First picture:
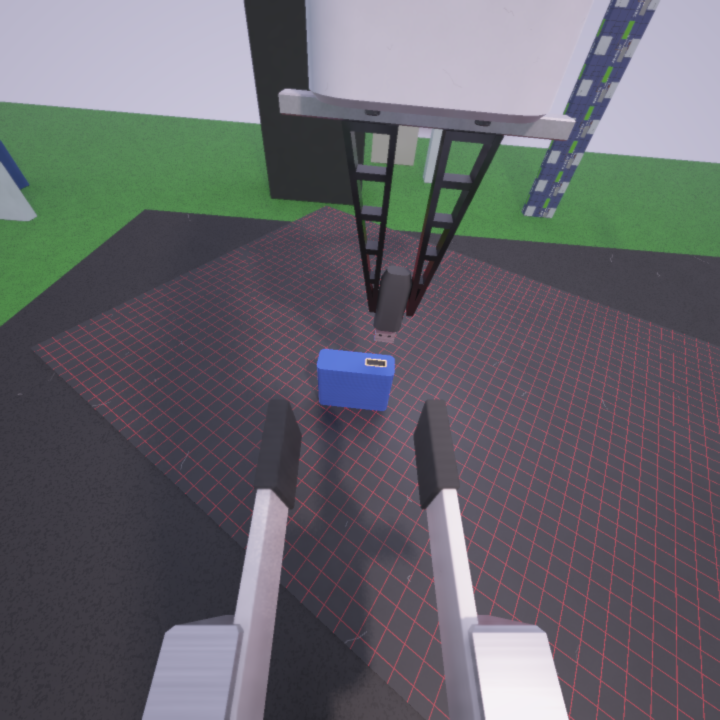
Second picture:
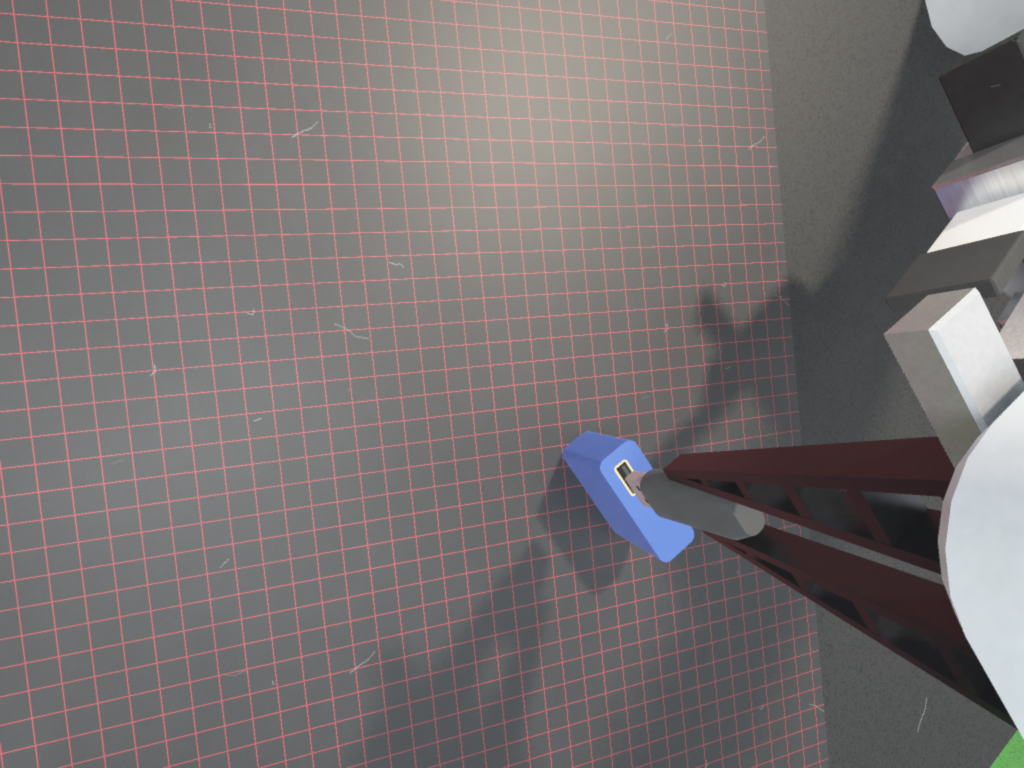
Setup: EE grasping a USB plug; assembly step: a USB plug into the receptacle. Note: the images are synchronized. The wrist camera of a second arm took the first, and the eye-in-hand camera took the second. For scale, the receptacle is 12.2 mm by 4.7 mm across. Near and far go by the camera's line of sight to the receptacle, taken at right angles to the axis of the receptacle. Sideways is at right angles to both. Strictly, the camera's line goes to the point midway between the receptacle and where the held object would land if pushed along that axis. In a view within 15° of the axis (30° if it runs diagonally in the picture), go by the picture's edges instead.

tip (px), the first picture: x=383, y=339
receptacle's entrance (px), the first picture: x=375, y=362
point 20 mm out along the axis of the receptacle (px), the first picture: x=379, y=340
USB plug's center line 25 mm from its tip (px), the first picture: x=390, y=309
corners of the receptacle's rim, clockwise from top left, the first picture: x=366, y=359, x=385, y=361, x=385, y=366, x=366, y=364
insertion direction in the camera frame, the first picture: [-0.06, 0.68, 0.73]
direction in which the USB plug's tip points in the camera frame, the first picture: [-0.09, 0.62, 0.78]
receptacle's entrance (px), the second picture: x=628, y=477
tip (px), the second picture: x=638, y=488
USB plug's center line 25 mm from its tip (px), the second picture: x=684, y=498
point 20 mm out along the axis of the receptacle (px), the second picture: x=657, y=488
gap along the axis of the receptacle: 17 mm
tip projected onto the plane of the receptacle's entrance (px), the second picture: x=615, y=479
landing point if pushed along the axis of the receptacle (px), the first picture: x=380, y=358
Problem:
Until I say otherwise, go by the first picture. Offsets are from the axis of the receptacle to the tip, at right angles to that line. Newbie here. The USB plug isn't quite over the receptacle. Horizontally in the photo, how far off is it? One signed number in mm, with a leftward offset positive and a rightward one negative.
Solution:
-3 mm
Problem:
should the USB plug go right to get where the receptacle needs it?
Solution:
no
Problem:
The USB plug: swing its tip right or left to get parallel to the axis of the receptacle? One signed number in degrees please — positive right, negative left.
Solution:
+2
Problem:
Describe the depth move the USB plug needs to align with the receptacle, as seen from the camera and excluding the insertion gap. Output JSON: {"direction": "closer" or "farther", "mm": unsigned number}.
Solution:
{"direction": "closer", "mm": 5}
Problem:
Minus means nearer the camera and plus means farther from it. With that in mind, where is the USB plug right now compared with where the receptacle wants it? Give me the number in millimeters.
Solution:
+5 mm
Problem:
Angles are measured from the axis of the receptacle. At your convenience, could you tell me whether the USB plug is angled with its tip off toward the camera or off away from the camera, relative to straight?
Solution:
Away
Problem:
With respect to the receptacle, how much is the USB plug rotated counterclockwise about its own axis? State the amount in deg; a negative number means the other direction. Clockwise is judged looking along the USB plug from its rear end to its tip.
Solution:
0
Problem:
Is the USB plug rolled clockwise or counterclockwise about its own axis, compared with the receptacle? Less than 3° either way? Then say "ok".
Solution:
ok
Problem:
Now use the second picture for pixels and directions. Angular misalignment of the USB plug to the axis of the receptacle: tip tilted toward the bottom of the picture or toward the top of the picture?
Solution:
down
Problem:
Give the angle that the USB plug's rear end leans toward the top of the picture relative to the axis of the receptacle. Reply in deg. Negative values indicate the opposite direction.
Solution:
+5
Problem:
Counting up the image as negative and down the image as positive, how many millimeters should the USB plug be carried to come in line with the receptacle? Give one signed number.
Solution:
-2 mm
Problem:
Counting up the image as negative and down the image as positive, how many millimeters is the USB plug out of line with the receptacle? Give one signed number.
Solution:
+2 mm
